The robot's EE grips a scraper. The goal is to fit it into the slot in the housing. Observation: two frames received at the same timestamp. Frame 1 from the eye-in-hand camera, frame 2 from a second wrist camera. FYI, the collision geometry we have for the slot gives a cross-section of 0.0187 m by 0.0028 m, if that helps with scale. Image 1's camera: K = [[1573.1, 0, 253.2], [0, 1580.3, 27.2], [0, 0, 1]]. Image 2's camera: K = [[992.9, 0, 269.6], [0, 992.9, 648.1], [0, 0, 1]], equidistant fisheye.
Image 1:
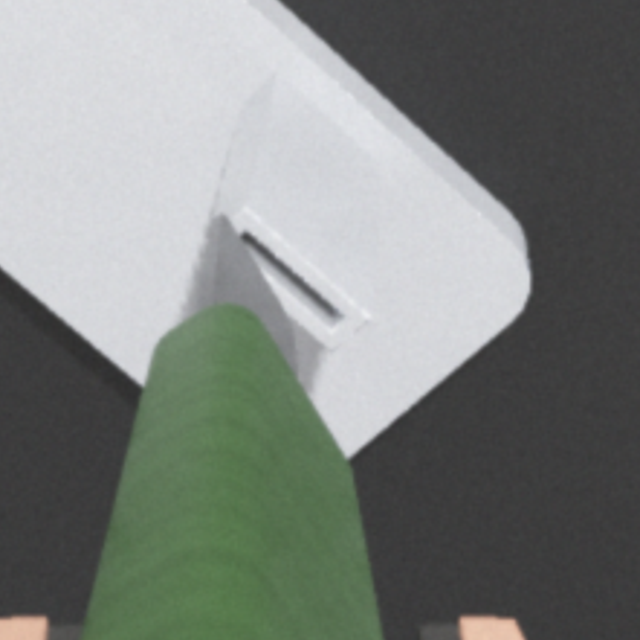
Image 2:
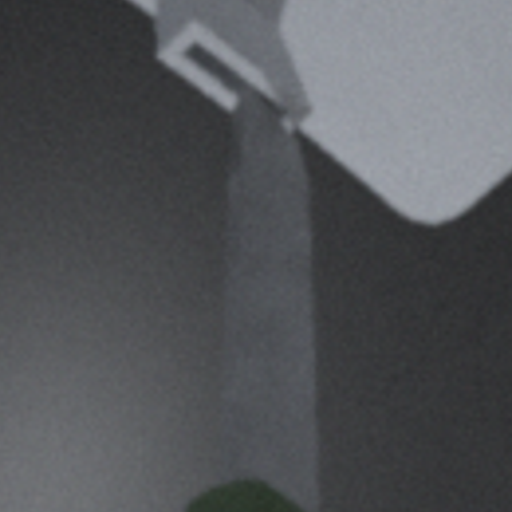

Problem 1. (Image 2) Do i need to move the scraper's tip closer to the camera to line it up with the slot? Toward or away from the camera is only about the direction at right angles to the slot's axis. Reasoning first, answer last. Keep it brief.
Image 2: tip at (271, 114), slot at (237, 83)
Image 1: tip at (252, 262), slot at (289, 281)
Let g be the gap along the axis, d the offset away from image 2's camera, and s the offset to the right in image 2
s ≈ 3.7 mm
In image 2 it looks 5.9 mm out along the axis: 0.33 g + 0.94 d - 0.03 s = 5.9
In image 1 it looks -1.7 mm out along the axis: 0.5 g - 0.81 d + 0.31 s = -1.7
Solving: g = 3.0 mm, d = 5.4 mm
Final answer: Yes

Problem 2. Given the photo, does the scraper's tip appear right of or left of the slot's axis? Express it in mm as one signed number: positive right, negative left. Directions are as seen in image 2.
3.7

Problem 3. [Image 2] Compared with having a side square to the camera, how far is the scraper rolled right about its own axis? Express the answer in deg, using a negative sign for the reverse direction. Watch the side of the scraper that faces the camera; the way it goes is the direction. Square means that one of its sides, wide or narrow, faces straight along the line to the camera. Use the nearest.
-32

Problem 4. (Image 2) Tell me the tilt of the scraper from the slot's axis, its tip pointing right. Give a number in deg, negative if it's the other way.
9

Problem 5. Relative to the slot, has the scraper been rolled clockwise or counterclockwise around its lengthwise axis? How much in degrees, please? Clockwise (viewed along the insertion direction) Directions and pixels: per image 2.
Clockwise, 15°

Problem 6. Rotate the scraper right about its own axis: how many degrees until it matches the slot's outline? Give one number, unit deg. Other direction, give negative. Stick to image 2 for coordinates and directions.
-15

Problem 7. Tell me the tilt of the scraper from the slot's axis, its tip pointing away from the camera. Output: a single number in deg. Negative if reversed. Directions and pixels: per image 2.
-16
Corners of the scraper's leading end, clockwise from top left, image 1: (222, 220), (228, 217), (281, 303), (275, 307)
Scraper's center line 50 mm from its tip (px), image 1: (251, 359)
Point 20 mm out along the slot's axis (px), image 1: (276, 361)
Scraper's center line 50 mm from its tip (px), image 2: (272, 374)
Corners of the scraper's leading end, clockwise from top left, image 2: (243, 85), (249, 83), (298, 142), (292, 145)
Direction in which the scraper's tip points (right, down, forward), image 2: [0.00, -0.93, 0.36]
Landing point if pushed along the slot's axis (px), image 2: (269, 108)
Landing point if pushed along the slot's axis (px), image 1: (254, 252)

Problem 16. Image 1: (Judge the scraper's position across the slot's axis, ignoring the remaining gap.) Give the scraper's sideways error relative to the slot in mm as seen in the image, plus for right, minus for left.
-5.5 mm
